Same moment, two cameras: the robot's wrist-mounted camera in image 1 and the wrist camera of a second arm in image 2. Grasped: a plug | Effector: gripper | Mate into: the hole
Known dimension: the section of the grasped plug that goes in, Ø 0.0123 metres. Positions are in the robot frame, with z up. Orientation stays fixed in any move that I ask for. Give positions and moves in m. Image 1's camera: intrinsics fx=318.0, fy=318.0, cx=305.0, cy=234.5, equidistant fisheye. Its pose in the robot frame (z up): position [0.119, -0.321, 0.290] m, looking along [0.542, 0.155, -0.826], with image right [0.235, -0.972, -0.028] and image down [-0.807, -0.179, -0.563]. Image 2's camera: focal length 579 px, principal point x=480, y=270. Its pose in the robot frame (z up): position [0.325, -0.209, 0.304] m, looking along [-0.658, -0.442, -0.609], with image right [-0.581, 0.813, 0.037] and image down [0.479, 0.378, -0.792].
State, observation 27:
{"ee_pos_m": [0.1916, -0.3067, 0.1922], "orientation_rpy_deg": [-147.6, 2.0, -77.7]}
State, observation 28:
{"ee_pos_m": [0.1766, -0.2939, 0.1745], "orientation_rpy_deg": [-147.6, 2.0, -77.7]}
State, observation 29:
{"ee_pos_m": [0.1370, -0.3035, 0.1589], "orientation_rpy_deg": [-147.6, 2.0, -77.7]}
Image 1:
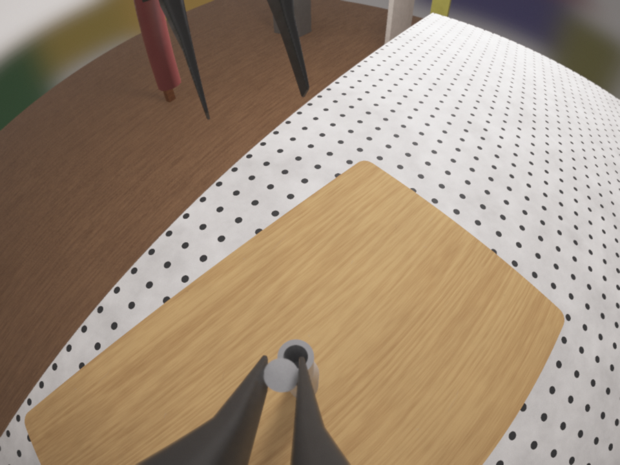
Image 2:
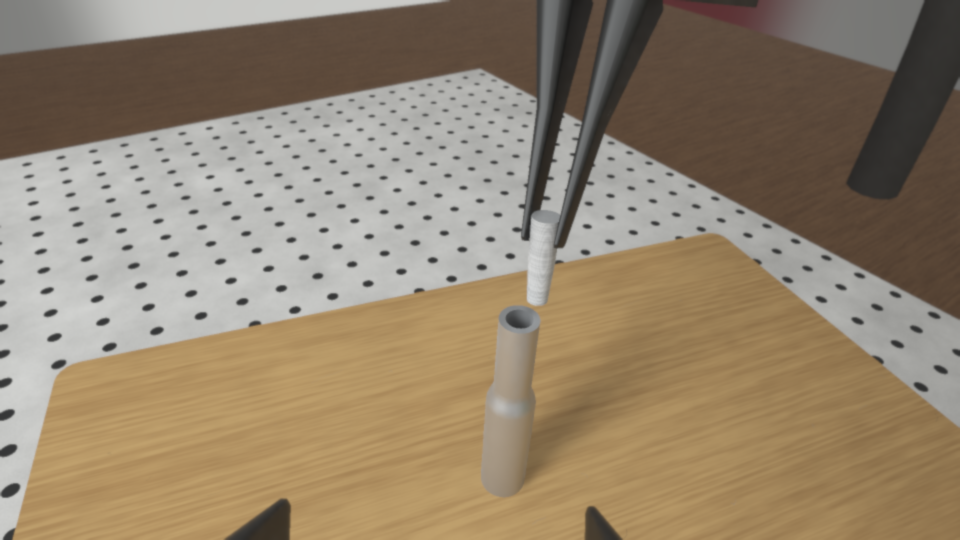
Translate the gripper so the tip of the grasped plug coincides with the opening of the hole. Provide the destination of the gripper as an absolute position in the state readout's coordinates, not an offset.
[0.1509, -0.3043, 0.1563]
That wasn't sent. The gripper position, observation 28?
[0.1766, -0.2939, 0.1745]
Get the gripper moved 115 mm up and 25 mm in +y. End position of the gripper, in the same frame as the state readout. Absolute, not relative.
[0.1370, -0.2785, 0.2739]
